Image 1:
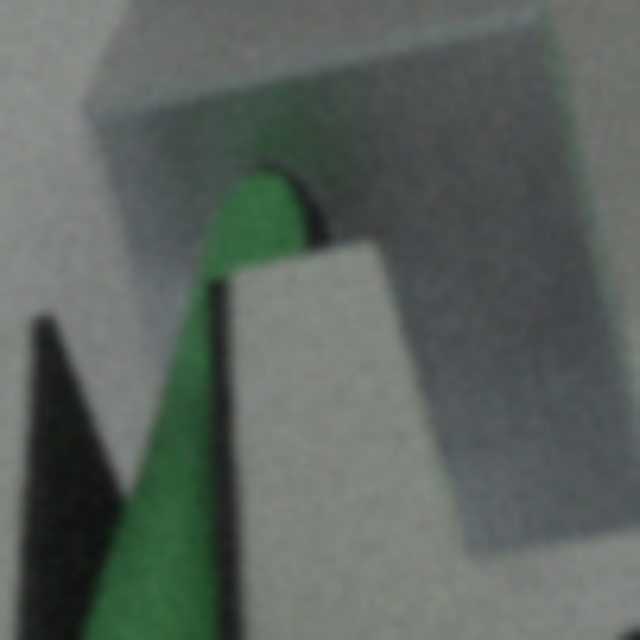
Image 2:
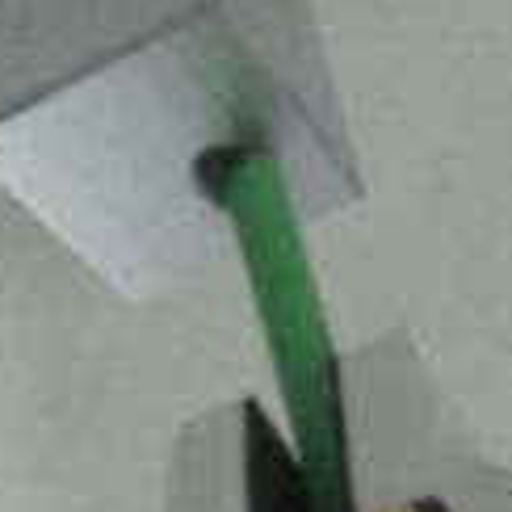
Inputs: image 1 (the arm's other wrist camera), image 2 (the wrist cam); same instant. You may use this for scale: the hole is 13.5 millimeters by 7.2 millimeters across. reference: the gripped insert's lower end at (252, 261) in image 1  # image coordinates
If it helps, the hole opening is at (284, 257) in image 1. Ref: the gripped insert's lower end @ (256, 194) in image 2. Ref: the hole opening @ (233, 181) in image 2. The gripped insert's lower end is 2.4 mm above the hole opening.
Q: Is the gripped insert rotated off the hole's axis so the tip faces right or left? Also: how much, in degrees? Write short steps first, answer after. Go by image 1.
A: Tip at (252, 261)
50 mm back along its center line: (170, 597)
If it were straight, that would be at (191, 596)
The difference has a component of 20.4 px left
At about 20.03 px/mm, that's 20.4 / 20.03 = 1.0 mm
Its tail end leans asin(1.0 / 50) = 1° that way, so its tip points right
=> right, 1°
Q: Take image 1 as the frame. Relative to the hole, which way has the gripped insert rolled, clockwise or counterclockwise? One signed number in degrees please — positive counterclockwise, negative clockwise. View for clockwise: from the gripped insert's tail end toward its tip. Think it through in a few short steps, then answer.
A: Across its tip, its midline runs from (205, 251) to (299, 270)
Matched to the hole, that would run from (206, 270) to (299, 251)
So it's rolled about 24° clockwise
=> -24
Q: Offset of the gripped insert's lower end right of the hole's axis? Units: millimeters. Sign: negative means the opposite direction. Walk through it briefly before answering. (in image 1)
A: Tip at (252, 261), hole at (284, 257)
Gap along the axis ≈ 2.4 mm
Pushed straight in, it lands at (254, 250)
Its miss has a component of 31.0 px left
Scale that way ≈ 14.11 px/mm
Offset = 31.0 / 14.11 = 2.2 mm
=> -2.2
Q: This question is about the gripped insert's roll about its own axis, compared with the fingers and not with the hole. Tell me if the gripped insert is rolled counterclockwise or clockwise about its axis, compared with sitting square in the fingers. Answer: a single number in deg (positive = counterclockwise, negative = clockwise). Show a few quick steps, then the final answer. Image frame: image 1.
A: Across its tip, its midline runs from (205, 251) to (299, 270)
Square in the fingers, that would run from (206, 270) to (299, 251)
So it's rolled about 24° clockwise
=> -24
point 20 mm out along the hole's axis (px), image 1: (269, 363)
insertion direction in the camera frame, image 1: [0.10, -0.17, 0.98]
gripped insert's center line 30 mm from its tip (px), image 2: (318, 407)
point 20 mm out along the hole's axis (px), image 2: (268, 319)
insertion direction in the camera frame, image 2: [-0.18, -0.85, 0.49]
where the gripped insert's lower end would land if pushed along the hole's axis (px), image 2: (252, 179)
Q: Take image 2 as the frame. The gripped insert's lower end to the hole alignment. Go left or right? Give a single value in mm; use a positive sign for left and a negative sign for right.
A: 2.2
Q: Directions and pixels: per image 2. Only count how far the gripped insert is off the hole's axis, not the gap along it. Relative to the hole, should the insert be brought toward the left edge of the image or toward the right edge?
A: It should be brought toward the left edge.
